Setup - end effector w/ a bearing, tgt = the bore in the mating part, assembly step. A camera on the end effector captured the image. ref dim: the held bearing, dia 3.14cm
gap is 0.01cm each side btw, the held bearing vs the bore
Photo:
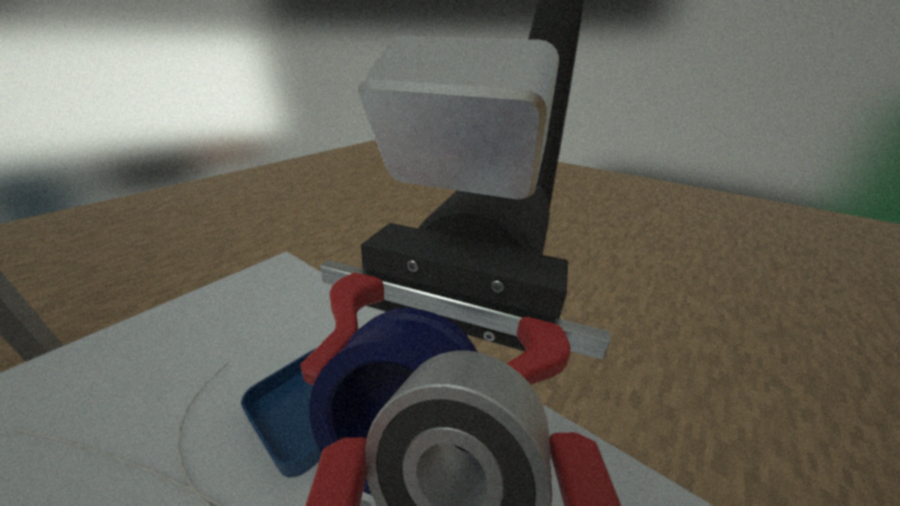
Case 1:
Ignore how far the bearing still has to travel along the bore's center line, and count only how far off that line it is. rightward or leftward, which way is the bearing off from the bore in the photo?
rightward
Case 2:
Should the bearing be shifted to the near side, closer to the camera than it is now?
No
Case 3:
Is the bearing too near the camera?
Yes
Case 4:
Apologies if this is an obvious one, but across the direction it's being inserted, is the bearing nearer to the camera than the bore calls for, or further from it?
nearer
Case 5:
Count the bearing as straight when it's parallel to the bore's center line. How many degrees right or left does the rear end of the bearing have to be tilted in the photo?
6° right.
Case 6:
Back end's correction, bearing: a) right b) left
a
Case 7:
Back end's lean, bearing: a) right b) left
b
